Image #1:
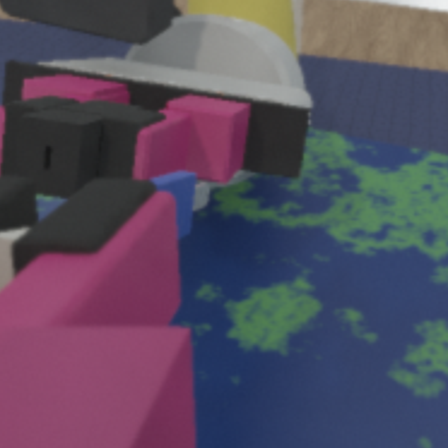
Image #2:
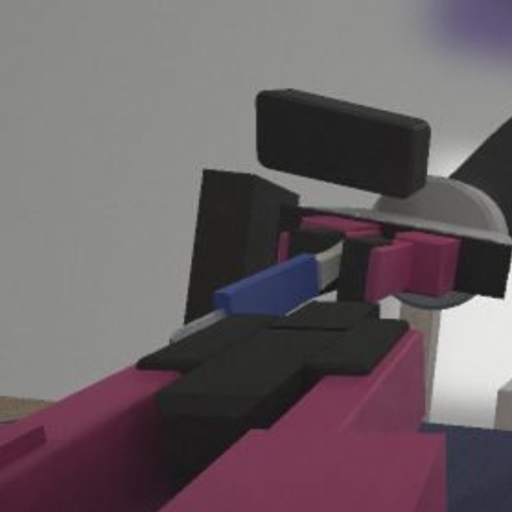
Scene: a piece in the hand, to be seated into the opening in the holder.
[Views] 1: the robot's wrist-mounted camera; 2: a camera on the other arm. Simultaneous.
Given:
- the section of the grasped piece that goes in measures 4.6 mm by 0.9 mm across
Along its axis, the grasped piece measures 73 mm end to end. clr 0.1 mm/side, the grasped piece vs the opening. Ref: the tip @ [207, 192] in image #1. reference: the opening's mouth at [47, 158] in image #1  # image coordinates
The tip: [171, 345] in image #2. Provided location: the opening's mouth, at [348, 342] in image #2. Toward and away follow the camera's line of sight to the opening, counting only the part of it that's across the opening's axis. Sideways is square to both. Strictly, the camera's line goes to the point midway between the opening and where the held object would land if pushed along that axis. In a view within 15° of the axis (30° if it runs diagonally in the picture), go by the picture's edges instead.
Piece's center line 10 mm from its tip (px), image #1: [191, 199]
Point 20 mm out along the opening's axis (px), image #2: [381, 313]
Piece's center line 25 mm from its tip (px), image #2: [255, 303]
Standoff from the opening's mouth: 0.7 mm
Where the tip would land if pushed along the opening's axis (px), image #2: [168, 347]
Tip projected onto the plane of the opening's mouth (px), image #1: [208, 192]
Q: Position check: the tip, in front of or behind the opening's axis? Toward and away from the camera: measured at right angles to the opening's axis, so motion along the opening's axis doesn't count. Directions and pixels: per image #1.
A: In front
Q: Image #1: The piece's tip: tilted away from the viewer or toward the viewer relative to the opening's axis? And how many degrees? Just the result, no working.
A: 1.9° toward
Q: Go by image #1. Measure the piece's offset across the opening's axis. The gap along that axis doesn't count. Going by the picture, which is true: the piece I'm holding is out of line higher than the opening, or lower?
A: lower
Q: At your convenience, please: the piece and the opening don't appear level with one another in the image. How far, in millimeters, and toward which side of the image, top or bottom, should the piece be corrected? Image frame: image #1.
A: Toward the top, 21.9 mm
